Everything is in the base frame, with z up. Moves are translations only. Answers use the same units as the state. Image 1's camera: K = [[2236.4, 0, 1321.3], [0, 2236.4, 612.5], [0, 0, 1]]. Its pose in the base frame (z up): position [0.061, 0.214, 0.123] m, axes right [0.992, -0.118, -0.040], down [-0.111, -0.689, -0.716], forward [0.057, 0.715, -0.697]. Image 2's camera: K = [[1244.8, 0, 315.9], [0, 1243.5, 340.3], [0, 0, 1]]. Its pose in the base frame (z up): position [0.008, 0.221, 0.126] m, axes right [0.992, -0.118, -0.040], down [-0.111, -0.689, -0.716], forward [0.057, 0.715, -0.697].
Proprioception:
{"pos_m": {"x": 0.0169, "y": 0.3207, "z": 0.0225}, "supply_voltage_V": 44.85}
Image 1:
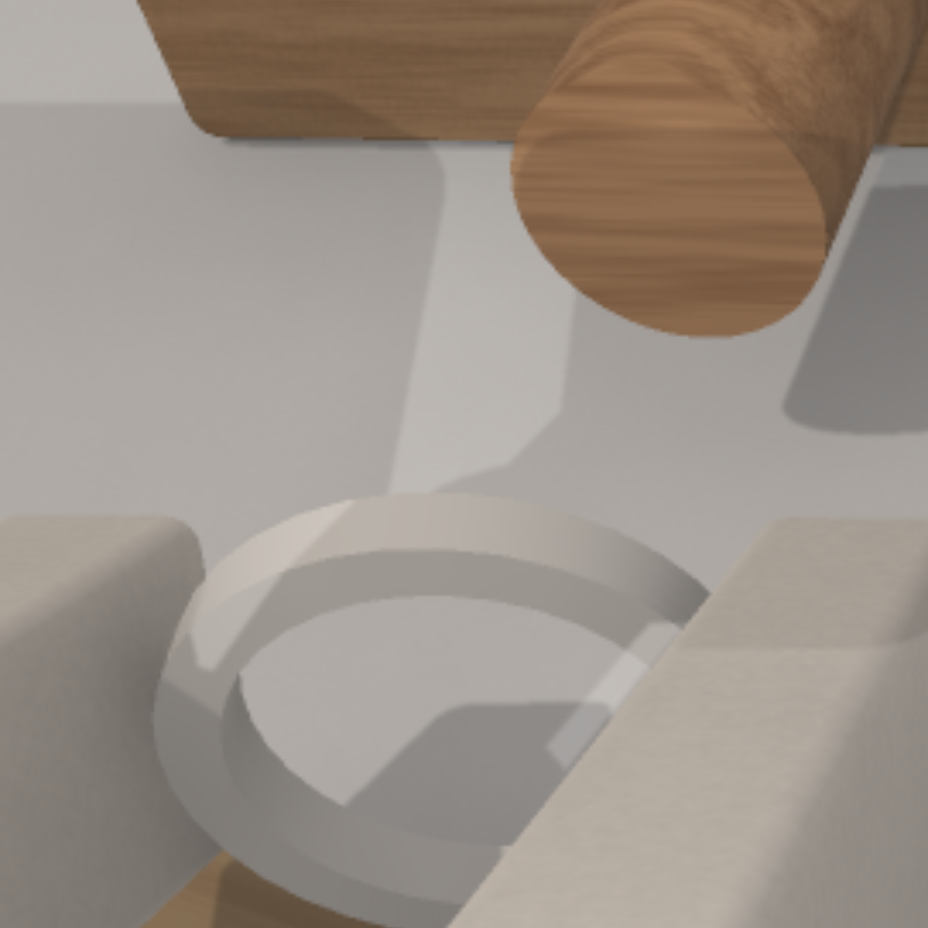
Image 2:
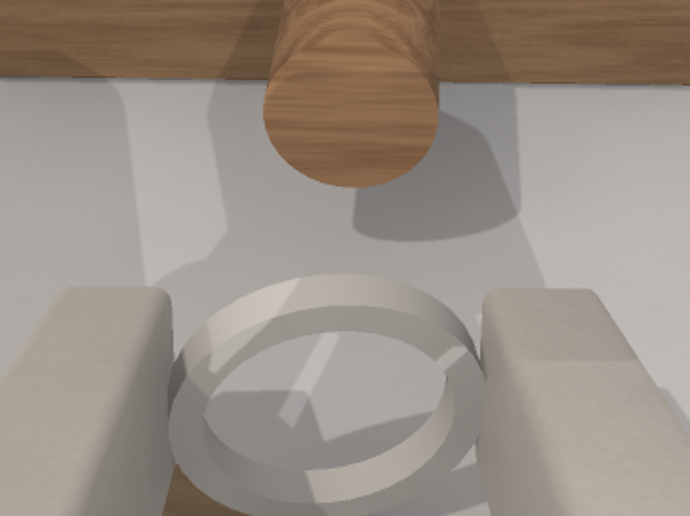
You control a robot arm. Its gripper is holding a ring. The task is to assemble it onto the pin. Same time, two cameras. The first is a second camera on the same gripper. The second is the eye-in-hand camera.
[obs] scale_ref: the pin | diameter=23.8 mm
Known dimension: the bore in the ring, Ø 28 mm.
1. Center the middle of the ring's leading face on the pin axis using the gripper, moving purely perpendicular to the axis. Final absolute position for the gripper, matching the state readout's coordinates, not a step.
{"x": 0.0170, "y": 0.3207, "z": 0.0287}
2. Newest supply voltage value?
44.85 V
